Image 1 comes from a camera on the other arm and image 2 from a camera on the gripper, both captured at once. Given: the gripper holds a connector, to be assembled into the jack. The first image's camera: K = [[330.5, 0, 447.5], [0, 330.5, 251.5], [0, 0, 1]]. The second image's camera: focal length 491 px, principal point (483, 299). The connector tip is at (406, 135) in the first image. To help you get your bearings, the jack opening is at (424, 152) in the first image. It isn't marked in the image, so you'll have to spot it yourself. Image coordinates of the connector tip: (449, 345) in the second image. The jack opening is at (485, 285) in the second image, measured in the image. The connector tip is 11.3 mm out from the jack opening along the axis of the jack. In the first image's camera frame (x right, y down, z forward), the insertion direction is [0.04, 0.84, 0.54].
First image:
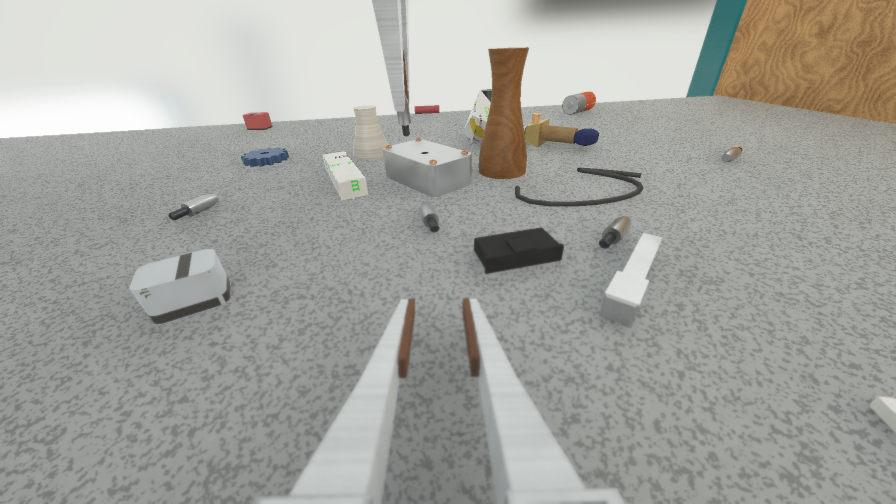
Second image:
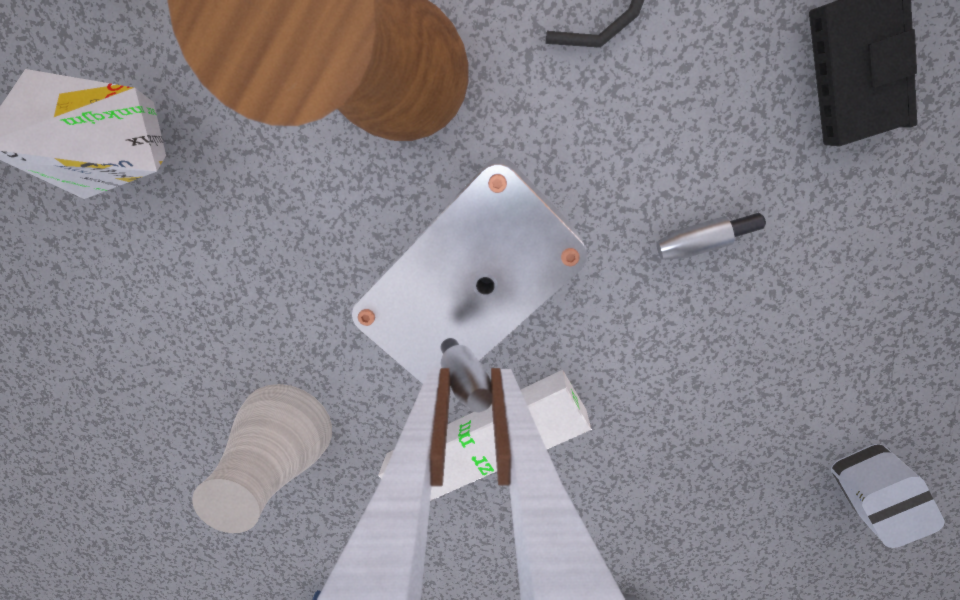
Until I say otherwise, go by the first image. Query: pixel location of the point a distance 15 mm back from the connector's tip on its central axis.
(403, 117)

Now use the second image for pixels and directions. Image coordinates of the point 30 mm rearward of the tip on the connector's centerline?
(476, 394)

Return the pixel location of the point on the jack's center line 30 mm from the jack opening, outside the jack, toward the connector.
(479, 324)

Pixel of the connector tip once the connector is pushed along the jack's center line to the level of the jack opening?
(453, 330)

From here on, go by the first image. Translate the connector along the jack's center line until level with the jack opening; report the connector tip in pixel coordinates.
(408, 149)

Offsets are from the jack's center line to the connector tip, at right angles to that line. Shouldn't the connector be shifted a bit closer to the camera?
Yes

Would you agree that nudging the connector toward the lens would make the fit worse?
No

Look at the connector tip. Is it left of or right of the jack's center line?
Left

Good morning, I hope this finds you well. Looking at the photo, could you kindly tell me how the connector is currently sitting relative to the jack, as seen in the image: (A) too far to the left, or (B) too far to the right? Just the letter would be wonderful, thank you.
A

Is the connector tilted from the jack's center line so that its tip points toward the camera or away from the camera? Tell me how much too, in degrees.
Away, 20°

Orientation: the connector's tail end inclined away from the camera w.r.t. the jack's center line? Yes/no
No

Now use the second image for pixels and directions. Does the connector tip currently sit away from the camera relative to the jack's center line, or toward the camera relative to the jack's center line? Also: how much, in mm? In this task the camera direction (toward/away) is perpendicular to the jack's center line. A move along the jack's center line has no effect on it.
Away, 16.9 mm

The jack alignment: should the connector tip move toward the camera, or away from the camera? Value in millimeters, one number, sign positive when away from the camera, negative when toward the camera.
-16.9

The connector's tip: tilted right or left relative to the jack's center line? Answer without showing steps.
Left

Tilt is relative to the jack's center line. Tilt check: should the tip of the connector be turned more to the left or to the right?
right
